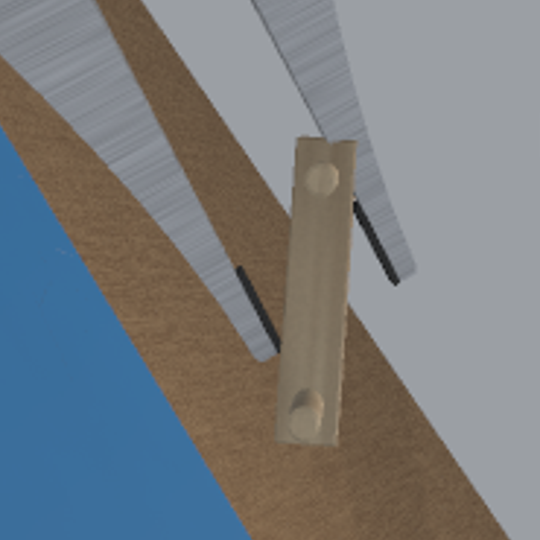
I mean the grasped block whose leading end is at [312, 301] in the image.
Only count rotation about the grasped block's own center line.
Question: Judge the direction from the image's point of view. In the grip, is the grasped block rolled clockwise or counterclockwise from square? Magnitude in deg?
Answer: Clockwise, 32°

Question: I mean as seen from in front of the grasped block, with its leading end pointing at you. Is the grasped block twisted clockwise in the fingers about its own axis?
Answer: Yes
